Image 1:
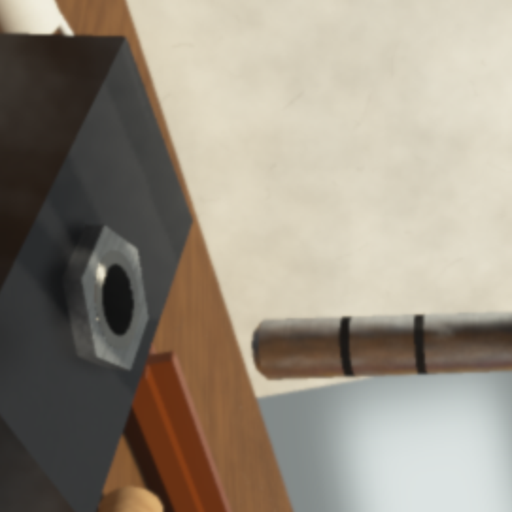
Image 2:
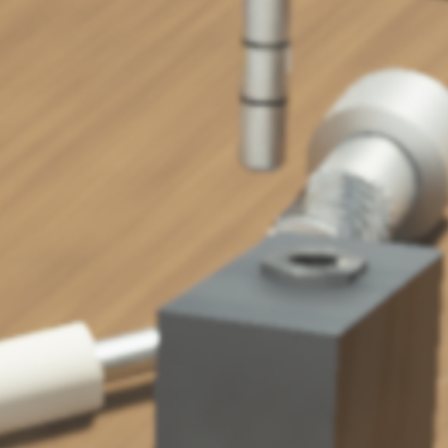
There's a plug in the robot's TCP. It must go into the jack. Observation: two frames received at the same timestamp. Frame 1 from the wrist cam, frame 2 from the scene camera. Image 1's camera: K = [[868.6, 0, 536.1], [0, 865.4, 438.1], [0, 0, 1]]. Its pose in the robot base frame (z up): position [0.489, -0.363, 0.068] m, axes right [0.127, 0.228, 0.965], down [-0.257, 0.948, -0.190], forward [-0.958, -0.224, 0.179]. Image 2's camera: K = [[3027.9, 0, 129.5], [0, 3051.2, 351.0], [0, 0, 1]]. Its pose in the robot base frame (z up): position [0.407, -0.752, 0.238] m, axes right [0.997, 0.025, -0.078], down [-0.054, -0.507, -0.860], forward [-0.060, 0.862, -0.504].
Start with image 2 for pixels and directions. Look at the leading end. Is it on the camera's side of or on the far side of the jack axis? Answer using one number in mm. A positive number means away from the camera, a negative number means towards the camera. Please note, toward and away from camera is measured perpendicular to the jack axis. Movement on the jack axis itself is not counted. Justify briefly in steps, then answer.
Image 2: leading end at (262, 167), jack at (313, 260)
Image 1: leading end at (257, 350), jack at (117, 300)
Let g be the gap along the axis, d the offset away from image 2's camera, and s the offset to the right in image 2
s ≈ -7.2 mm
In image 2 it looks 11.7 mm out along the axis: 0.97 g + 0.26 d = 11.7
In image 1 it looks 4.9 mm across the axis (down is positive): 0.91 d - 0.42 s = 4.9
Solving: g = 11.5 mm, d = 2.1 mm
So: 2.1

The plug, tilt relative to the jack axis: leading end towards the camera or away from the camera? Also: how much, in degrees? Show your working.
If it were straight, the plug would be seen about 77° from end-on
It's seen about 73° from end-on
Its rear end leans 77 - 73 = 4° towards the camera, so its leading end points away from the camera
So: 4 degrees away

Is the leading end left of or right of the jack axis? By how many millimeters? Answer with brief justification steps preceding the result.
Leading end at (262, 167), jack at (313, 260)
Gap along the axis ≈ 11.6 mm
Pushed straight in, it lands at (259, 254)
Its miss has a component of 54.8 px left
Scale that way ≈ 7.62 px/mm
Offset = 54.8 / 7.62 = 7.2 mm
So: 7.2 mm left
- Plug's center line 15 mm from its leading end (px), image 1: (402, 345)
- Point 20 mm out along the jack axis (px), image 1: (326, 304)
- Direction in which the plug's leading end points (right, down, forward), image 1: [-1.00, 0.04, -0.05]
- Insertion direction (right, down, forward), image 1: [-1.00, -0.01, -0.03]
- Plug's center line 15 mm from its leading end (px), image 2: (265, 55)
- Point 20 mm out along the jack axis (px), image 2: (319, 109)
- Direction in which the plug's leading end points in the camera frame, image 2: [-0.02, 0.94, 0.35]
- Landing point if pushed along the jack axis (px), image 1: (144, 348)
